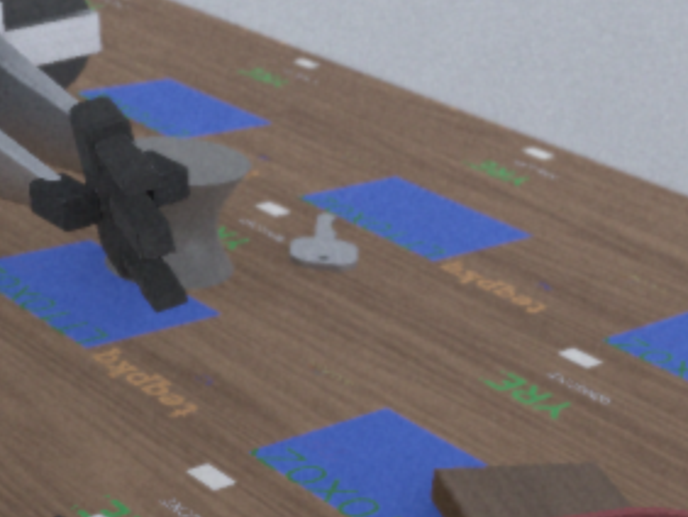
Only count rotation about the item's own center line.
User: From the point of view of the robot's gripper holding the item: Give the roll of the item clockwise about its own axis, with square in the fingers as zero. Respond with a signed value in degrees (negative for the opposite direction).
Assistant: 9
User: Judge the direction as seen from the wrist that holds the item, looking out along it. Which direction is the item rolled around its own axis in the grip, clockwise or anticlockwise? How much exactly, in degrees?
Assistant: clockwise, 9°
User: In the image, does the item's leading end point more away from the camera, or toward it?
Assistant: toward
